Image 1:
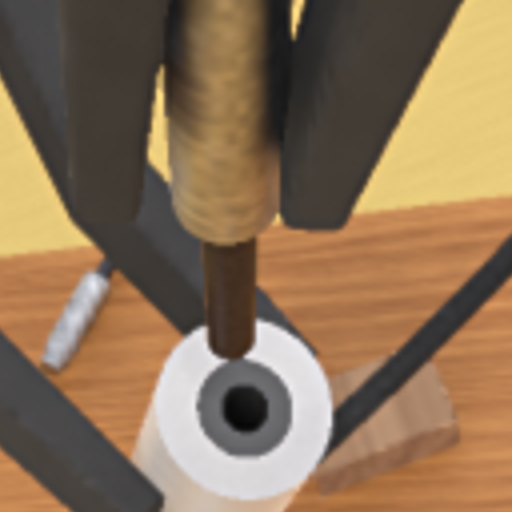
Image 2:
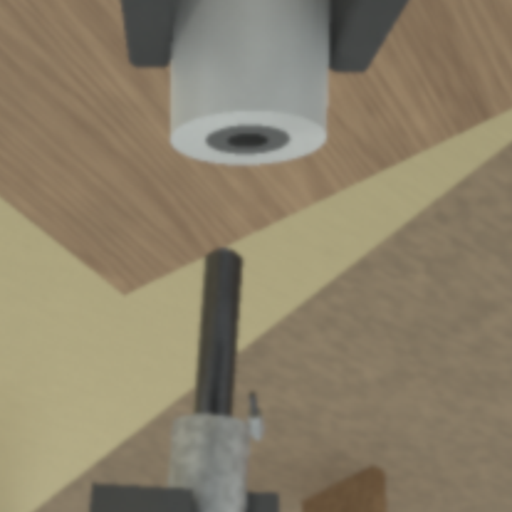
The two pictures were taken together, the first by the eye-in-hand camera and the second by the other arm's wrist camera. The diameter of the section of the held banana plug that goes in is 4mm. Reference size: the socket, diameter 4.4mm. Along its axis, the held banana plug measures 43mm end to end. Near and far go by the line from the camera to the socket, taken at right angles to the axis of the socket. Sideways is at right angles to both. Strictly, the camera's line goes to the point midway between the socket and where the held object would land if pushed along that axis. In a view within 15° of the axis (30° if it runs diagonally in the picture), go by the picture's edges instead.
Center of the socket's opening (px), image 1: (244, 408)
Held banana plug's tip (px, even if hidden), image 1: (231, 341)
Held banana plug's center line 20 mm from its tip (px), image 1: (228, 169)
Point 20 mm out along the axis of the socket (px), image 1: (302, 299)
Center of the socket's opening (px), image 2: (247, 140)
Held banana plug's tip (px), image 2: (224, 254)
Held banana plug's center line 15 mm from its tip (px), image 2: (214, 396)
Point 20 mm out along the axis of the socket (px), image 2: (244, 337)
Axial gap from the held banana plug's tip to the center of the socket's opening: 12.0 mm
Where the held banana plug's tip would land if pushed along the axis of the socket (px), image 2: (226, 130)
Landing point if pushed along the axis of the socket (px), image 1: (203, 403)
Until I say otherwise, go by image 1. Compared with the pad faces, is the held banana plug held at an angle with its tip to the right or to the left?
Right
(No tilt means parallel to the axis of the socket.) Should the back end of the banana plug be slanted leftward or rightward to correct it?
It should be slanted rightward.
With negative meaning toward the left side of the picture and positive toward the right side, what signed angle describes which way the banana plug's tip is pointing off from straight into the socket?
+14.2°
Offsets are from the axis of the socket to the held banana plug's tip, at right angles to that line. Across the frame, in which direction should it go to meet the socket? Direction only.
right
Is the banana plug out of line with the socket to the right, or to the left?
left
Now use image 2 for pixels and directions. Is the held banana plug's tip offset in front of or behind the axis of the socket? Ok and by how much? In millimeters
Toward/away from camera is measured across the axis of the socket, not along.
3.0 mm in front
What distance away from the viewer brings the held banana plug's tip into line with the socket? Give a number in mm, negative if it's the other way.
+3.0
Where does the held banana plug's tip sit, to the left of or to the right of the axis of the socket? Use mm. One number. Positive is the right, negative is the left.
-2.2
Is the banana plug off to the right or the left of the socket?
It's off to the left.
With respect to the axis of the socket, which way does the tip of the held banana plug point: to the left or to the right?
Right
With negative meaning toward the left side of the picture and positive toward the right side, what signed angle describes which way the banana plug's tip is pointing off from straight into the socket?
+2.9°
